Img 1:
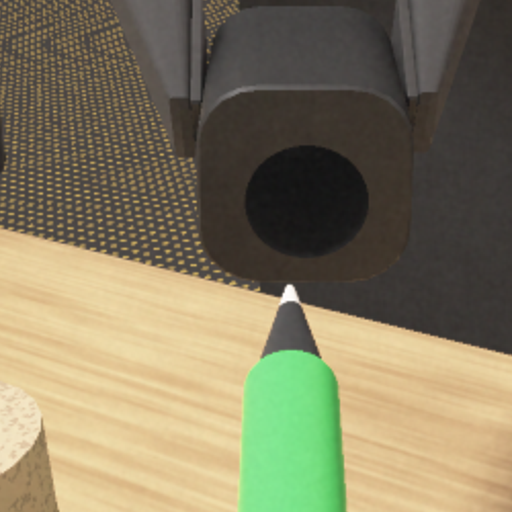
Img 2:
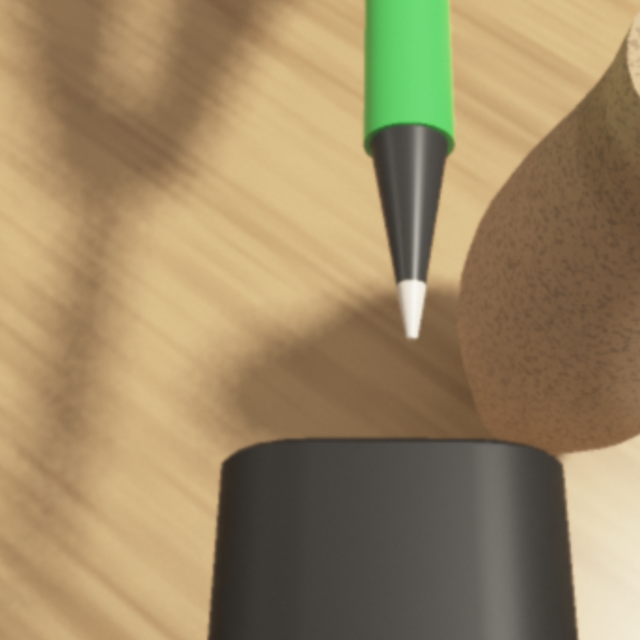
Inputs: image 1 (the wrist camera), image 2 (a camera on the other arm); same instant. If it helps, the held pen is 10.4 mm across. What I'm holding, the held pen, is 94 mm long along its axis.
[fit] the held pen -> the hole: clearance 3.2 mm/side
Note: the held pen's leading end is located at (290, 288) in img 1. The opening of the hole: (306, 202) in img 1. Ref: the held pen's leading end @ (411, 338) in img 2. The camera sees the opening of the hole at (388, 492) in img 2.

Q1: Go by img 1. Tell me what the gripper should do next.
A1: Move the held pen 2.5 mm to the right and 4.2 mm nearer to the camera. Then push it straight in.
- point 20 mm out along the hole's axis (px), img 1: (309, 273)
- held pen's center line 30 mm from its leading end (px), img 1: (291, 432)
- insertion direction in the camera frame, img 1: [0.00, -0.33, 0.94]
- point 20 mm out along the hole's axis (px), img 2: (388, 286)
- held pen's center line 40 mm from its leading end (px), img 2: (407, 21)
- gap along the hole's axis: 16.1 mm
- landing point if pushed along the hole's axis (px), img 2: (414, 504)
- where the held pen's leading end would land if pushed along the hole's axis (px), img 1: (289, 230)
